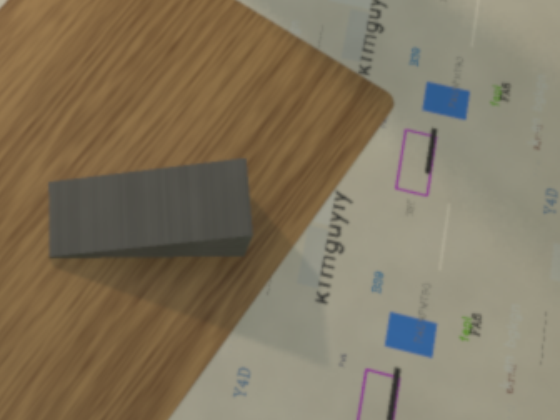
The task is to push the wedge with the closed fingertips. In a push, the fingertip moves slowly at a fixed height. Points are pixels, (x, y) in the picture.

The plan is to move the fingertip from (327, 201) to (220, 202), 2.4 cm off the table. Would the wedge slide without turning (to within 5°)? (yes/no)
yes
